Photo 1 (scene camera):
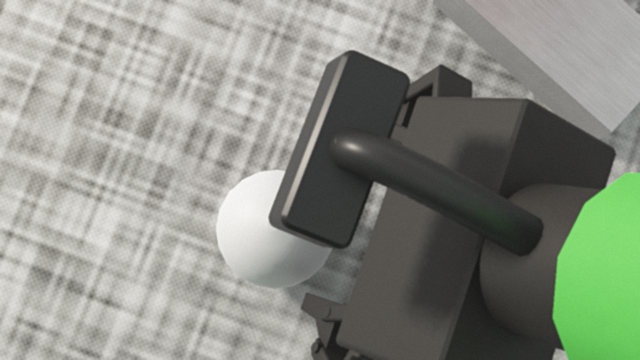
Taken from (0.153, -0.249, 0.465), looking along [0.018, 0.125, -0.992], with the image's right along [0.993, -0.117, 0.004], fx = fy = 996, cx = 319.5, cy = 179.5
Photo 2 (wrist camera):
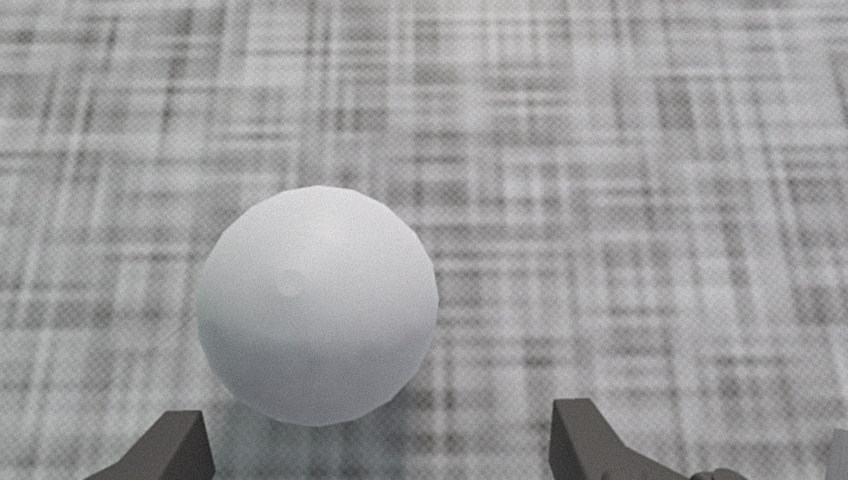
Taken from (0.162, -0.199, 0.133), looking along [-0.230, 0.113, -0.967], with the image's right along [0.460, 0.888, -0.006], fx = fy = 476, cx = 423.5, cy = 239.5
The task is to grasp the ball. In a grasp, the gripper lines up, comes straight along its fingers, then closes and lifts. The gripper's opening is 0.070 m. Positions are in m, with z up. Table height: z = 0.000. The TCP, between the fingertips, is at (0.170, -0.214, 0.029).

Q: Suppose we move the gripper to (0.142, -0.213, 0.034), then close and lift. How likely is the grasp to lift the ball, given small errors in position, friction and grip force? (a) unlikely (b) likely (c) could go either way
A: c

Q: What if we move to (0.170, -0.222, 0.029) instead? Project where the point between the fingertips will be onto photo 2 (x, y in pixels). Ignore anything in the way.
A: (342, 457)

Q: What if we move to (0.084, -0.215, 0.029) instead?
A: (221, 105)

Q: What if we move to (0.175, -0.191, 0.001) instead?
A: (475, 396)
